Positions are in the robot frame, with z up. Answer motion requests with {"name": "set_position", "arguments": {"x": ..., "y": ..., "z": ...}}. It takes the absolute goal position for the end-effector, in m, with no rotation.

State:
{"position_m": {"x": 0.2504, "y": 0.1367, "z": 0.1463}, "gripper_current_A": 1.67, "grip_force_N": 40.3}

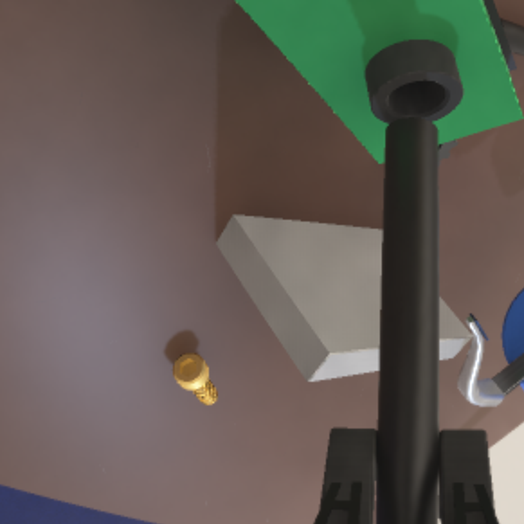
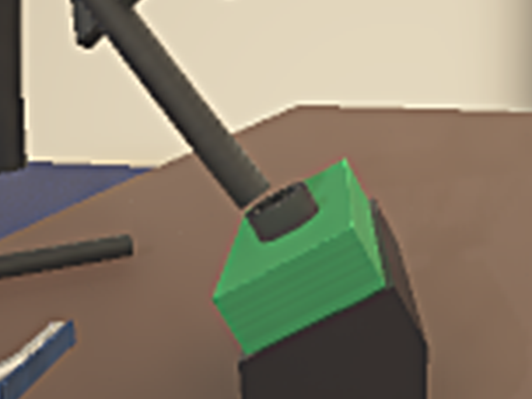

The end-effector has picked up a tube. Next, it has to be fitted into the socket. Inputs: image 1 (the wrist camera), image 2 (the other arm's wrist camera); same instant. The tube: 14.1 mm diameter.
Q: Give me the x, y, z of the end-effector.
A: {"x": 0.2504, "y": 0.1367, "z": 0.1463}
